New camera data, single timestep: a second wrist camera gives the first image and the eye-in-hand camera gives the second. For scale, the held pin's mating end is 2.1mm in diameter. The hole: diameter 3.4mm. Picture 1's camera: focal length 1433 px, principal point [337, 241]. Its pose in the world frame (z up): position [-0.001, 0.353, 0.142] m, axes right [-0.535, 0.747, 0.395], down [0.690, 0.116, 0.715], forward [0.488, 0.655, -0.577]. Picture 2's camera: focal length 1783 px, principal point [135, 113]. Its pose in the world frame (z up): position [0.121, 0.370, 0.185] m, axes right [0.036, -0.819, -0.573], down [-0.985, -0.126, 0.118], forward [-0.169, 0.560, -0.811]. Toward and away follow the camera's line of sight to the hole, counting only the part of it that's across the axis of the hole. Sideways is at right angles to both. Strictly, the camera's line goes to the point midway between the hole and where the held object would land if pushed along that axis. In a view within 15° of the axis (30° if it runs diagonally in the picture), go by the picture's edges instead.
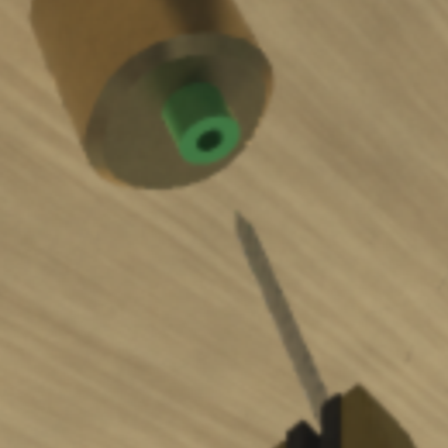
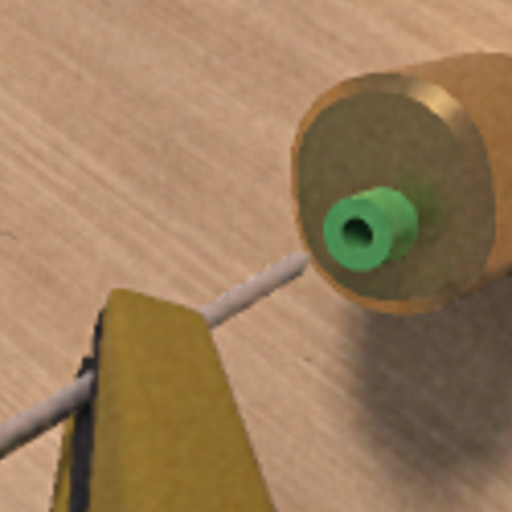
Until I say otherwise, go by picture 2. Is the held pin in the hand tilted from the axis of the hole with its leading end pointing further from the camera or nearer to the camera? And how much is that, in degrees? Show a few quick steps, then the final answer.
If it were straight, the held pin would be seen about 32° from end-on
It's seen about 28° from end-on
Its tail end leans 32 - 28 = 4° nearer to the camera, so its leading end points further from the camera
=> Further, 4 deg
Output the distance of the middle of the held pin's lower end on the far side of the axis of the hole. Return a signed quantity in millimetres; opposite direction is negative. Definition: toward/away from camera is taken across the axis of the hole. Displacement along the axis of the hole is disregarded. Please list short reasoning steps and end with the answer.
Picture 2: leading end at [309, 256], hole at [357, 234]
Picture 1: leading end at [236, 212], hole at [210, 140]
Let g be the gap along the axis, d the offset away from picture 2's camera, and s the offset downward in picture 2
s ≈ 0.5 mm
In picture 2 it looks 4.9 mm out along the axis: 0.5 g + 0.87 d = 4.9
In picture 1 it looks 8.4 mm out along the axis: 0.75 g + 0.25 d - 0.61 s = 8.4
Solving: g = 12.0 mm, d = -1.3 mm
=> -1.3
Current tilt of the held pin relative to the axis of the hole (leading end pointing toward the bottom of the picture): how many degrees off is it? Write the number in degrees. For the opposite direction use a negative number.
-5
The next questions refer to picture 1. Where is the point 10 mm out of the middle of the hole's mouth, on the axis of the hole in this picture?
[240, 200]
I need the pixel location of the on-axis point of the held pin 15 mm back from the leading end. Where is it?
[278, 306]
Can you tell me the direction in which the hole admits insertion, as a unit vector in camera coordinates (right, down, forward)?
[-0.40, -0.71, 0.58]
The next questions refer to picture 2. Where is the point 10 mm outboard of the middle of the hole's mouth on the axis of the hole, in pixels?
[306, 252]
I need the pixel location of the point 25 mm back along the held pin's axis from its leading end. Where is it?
[185, 330]
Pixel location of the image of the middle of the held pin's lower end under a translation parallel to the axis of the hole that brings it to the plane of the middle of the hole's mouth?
[369, 234]
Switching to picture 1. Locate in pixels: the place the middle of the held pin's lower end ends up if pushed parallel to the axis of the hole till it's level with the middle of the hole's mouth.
[200, 139]
